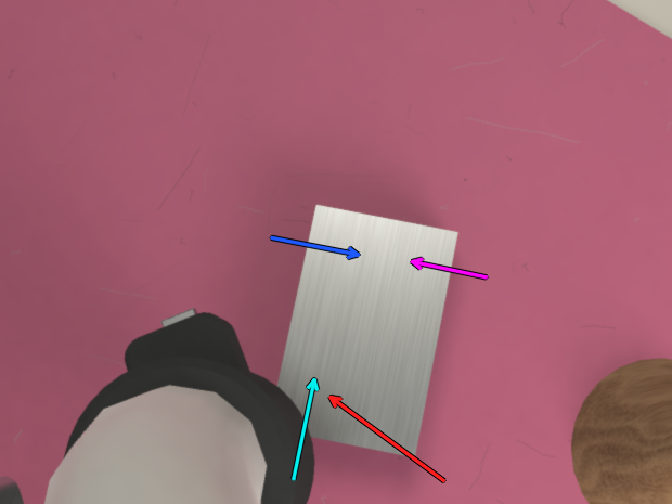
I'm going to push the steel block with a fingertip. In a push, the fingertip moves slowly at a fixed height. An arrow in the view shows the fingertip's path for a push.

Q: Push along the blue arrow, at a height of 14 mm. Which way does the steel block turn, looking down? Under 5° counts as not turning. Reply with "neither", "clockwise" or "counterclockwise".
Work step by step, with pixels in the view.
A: The push goes from [271, 237] to [357, 254].
In the view, it goes mostly right.
The center of mass is at [366, 331].
The push's line passes above the center of mass.
Pushing right, above the center of mass, turns it clockwise.
Answer: clockwise
